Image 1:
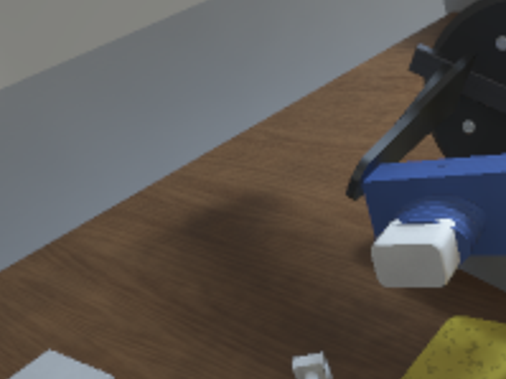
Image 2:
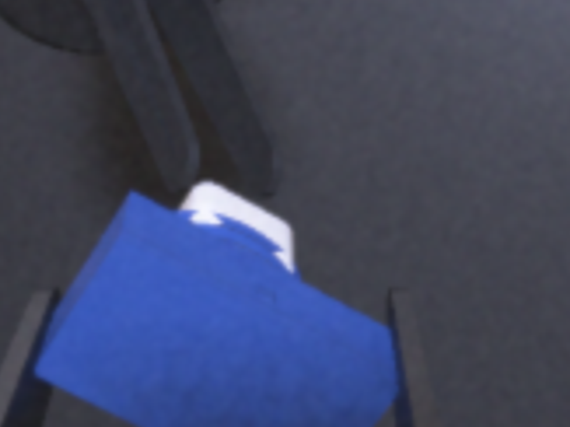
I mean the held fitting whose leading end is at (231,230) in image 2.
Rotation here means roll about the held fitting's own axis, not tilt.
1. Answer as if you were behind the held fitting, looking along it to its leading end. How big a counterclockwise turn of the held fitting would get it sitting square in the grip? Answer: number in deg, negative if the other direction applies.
31.6
